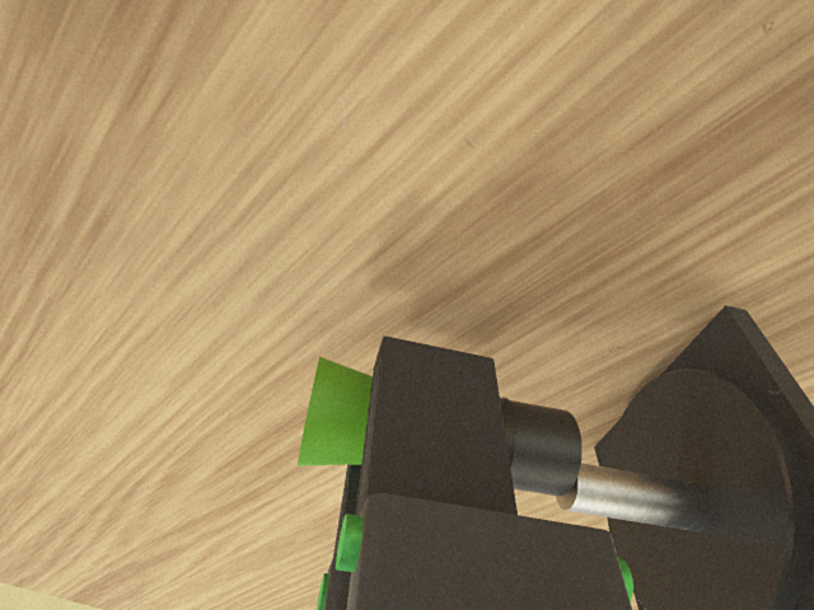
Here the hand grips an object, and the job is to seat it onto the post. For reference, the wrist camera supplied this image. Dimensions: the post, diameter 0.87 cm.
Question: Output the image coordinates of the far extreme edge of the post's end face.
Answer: [554, 482]
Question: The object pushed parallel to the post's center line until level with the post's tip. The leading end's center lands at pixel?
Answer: [562, 452]
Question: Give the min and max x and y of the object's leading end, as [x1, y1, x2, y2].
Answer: [542, 410, 582, 496]
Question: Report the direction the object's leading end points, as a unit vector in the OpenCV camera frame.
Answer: [0.97, 0.20, 0.13]
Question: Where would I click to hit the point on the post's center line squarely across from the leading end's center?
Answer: [564, 484]
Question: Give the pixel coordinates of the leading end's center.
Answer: [561, 452]
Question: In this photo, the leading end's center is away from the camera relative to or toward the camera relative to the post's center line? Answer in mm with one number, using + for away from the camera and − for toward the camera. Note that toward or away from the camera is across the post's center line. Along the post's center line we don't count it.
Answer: +2.3
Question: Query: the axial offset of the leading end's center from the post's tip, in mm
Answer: 0.2
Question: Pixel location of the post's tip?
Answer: [565, 484]
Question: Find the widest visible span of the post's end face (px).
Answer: 50
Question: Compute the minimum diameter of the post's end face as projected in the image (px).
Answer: 23
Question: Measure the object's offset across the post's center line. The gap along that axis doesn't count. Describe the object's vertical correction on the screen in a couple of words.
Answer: Move it down
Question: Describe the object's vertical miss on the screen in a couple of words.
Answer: Too far up
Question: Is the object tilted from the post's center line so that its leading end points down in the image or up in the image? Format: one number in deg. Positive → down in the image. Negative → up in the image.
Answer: -1
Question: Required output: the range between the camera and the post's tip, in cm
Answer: 10.0 cm
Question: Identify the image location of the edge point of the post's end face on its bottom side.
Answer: [564, 509]
